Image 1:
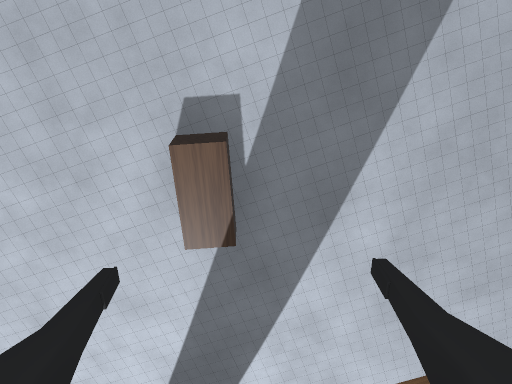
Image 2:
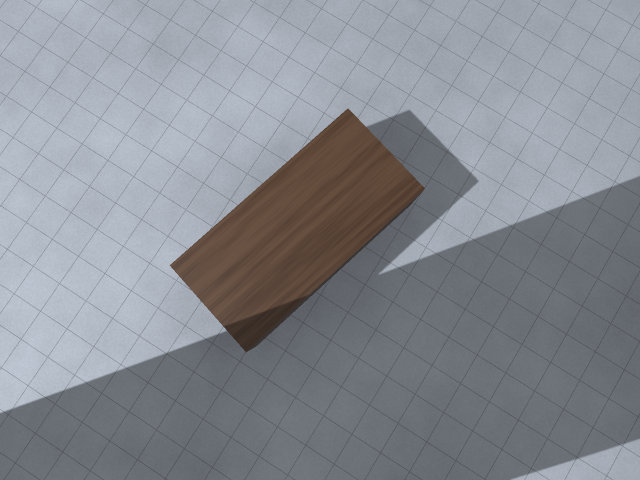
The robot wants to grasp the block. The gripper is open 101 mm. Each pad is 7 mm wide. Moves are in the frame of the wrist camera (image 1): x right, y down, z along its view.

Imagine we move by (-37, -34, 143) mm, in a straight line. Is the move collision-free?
Yes.
